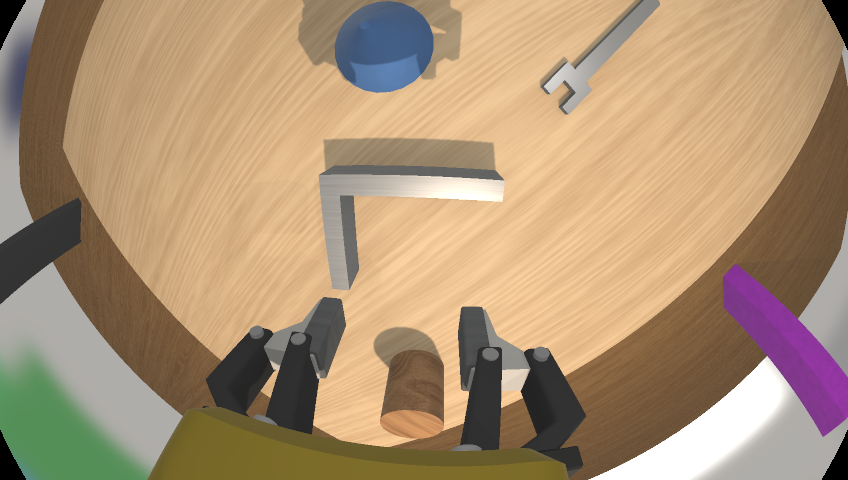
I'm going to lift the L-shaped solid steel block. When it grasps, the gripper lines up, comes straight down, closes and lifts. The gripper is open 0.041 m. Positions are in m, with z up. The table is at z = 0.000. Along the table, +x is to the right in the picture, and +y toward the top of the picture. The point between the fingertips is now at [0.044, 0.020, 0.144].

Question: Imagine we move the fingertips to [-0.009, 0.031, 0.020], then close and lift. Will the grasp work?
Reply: No

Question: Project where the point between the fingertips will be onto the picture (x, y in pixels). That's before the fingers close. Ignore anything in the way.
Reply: [349, 189]
